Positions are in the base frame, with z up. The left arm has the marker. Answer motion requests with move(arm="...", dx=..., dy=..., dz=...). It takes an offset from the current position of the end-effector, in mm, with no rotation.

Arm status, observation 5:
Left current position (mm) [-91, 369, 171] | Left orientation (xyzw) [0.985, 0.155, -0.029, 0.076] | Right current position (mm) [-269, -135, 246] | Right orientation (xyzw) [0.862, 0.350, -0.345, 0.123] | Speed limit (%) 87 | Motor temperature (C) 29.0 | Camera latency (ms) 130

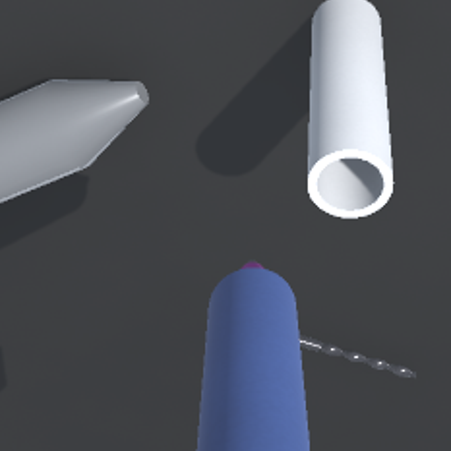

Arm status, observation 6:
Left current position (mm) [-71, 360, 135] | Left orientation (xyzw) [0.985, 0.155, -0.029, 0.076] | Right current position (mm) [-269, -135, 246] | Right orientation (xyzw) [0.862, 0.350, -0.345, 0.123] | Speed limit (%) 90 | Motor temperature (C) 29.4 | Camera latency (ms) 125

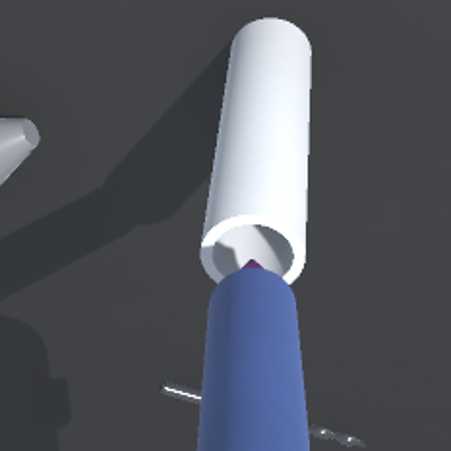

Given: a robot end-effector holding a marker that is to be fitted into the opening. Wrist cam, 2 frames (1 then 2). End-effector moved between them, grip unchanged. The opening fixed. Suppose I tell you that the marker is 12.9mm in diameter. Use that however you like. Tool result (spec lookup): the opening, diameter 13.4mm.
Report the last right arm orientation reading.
[0.862, 0.350, -0.345, 0.123]
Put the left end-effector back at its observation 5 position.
move(arm="left", dx=-20, dy=9, dz=36)
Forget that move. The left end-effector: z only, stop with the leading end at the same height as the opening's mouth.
move(arm="left", dx=0, dy=0, dz=-2)
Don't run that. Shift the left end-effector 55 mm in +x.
move(arm="left", dx=55, dy=0, dz=0)
